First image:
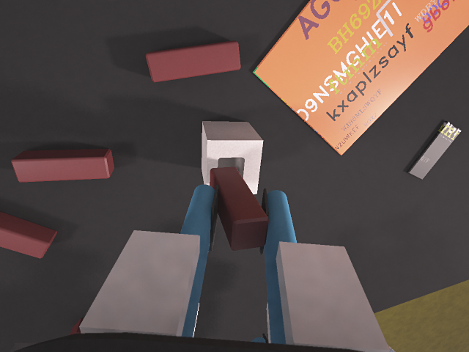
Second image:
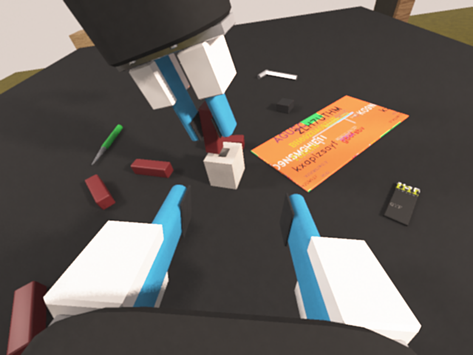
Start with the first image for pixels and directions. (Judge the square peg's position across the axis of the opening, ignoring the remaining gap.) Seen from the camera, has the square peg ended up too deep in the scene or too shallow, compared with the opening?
Too deep
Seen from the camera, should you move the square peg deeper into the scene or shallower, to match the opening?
Shallower
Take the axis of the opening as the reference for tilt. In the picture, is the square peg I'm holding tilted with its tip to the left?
Yes
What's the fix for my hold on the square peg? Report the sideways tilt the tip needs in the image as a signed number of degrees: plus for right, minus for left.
5°
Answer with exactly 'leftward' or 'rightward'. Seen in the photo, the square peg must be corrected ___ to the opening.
rightward
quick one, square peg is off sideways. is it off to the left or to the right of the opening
to the left
